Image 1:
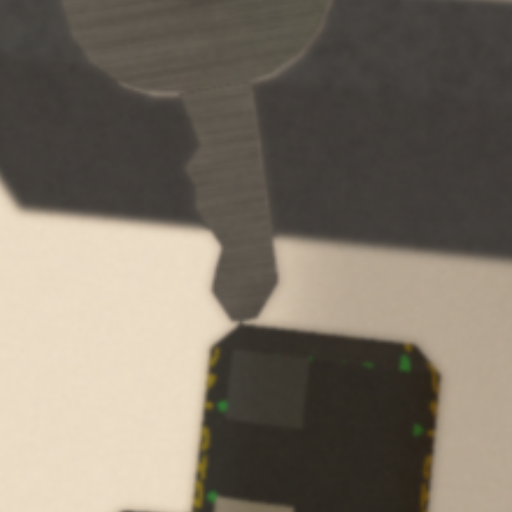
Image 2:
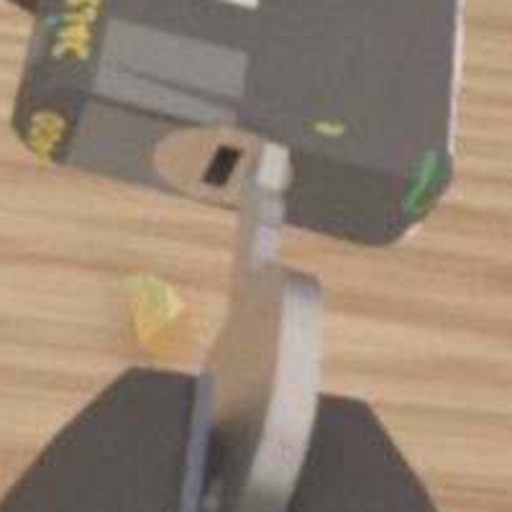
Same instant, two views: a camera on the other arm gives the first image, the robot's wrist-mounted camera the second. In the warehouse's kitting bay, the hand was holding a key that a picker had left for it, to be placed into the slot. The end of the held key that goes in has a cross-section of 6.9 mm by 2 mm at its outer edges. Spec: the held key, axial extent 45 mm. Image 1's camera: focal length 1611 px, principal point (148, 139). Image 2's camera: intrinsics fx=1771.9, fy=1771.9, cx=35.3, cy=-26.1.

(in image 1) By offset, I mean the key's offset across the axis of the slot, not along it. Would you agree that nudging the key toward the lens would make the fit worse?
No
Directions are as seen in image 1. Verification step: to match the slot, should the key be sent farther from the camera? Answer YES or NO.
NO
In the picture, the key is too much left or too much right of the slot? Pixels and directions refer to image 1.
Too much left
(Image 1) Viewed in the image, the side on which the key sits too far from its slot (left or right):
Left
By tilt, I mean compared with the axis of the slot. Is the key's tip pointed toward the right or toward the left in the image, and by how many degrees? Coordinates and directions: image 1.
Toward the right, 14.3°
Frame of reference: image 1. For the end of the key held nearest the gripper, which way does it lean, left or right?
left
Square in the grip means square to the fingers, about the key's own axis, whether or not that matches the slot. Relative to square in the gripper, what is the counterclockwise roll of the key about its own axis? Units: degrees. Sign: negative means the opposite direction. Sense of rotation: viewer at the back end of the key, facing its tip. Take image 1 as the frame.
-17.1
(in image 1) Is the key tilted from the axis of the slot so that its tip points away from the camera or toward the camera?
Away
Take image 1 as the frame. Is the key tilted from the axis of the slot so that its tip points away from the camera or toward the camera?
Away
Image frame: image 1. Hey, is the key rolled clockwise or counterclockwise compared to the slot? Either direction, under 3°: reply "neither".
Clockwise
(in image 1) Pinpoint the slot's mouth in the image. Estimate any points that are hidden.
(318, 334)
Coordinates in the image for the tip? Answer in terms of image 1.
(244, 321)
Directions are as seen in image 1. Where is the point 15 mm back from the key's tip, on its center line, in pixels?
(221, 152)
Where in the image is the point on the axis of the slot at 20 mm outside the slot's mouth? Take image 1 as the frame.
(343, 104)
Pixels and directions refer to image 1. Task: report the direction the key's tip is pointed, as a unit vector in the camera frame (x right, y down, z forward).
[0.13, 0.99, -0.11]
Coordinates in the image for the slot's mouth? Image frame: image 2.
(221, 166)
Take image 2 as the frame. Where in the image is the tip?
(268, 142)
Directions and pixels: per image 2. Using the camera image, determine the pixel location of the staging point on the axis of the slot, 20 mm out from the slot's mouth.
(191, 359)
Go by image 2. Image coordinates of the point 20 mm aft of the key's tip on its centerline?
(251, 306)
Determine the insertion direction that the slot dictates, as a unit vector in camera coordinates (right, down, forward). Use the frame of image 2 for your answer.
[0.19, -0.77, 0.61]
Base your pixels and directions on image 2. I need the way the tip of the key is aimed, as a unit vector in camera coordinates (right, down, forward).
[0.17, -0.60, 0.78]
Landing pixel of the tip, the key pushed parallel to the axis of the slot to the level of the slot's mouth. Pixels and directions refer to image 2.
(269, 138)
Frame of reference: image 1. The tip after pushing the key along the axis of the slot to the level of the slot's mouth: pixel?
(244, 325)
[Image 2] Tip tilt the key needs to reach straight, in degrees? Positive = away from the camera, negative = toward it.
-14.3°
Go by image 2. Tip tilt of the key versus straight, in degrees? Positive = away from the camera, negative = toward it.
+14.3°
